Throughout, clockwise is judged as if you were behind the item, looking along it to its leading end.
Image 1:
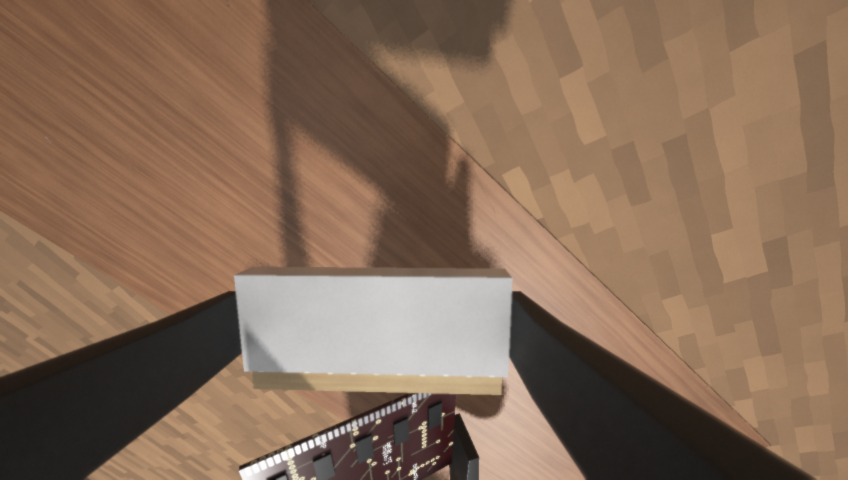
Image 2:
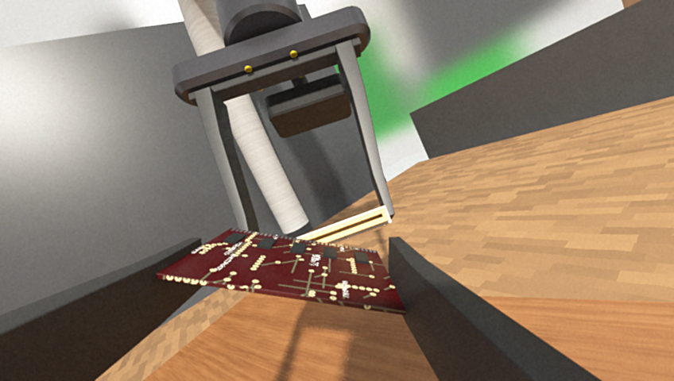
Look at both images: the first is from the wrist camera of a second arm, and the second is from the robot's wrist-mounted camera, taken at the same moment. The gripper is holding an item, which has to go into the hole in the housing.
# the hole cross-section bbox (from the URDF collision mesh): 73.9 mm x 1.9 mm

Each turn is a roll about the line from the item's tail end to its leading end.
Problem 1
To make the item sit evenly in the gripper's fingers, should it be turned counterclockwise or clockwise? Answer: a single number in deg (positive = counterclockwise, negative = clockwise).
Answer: +9
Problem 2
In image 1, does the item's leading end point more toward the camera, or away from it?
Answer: Toward
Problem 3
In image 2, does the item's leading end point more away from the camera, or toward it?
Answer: Away
